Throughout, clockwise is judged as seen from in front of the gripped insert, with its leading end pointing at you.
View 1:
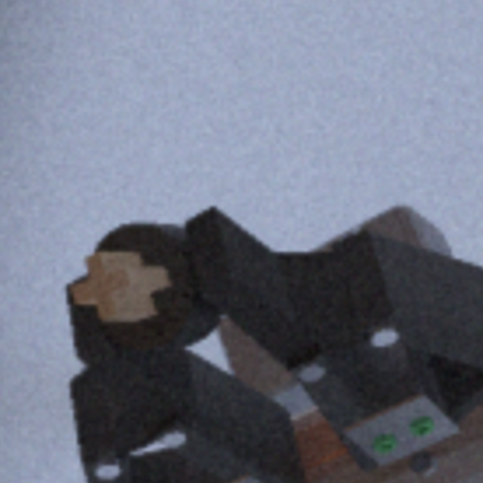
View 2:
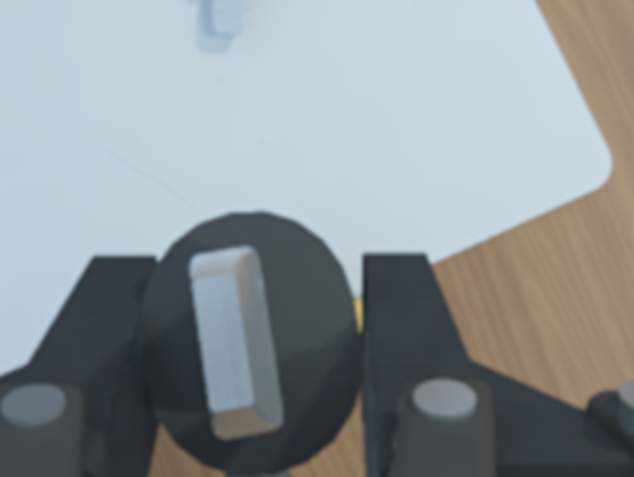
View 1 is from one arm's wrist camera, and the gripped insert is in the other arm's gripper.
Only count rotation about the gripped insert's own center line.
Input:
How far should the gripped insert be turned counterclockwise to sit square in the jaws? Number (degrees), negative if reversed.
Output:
+9
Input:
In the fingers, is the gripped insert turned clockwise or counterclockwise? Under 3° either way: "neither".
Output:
clockwise
